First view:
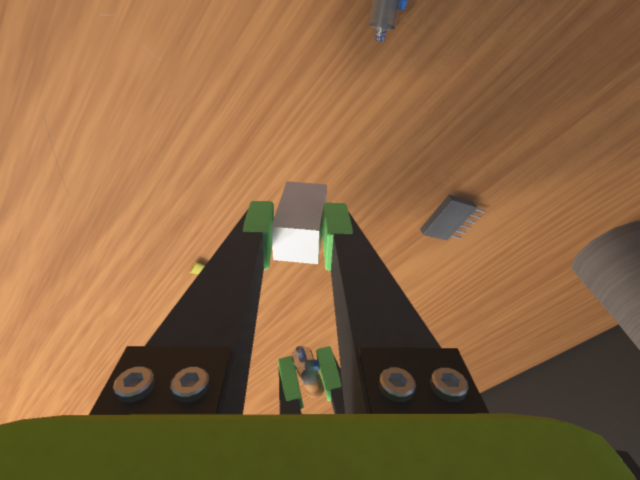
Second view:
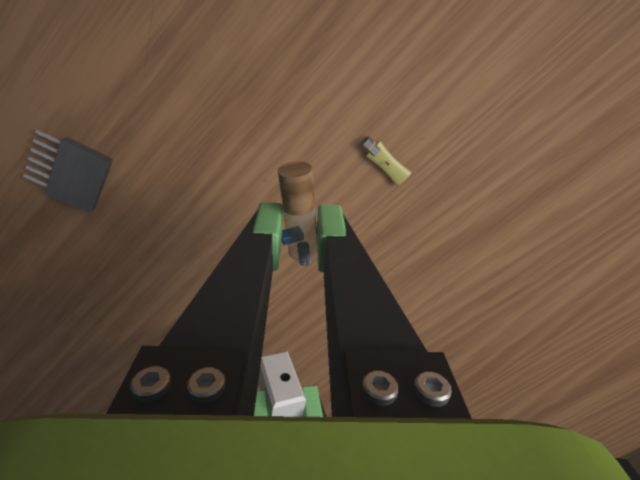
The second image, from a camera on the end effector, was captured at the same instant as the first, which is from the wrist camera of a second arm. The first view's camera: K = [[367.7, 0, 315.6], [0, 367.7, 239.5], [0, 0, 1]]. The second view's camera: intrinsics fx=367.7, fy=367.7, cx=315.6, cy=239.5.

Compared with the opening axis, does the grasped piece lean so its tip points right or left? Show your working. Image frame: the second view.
Tip at (304, 262)
30 mm back along its center line: (297, 191)
If it were straight, that would be at (317, 188)
The difference has a component of 19.3 px left
At about 3.12 px/mm, that's 19.3 / 3.12 = 6.2 mm
Its rear end leans asin(6.2 / 30) = 12° that way, so its tip points right
So: right
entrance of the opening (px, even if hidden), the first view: (296, 240)
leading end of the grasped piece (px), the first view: (299, 349)
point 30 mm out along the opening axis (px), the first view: (297, 294)
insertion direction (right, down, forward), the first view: [0.02, -0.76, -0.65]
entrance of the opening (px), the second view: (285, 377)
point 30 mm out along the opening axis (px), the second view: (292, 333)
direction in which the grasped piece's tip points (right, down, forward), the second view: [0.06, 0.79, 0.61]
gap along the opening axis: 69.3 mm
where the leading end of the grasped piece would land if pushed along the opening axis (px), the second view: (284, 379)
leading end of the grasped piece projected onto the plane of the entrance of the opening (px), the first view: (297, 243)
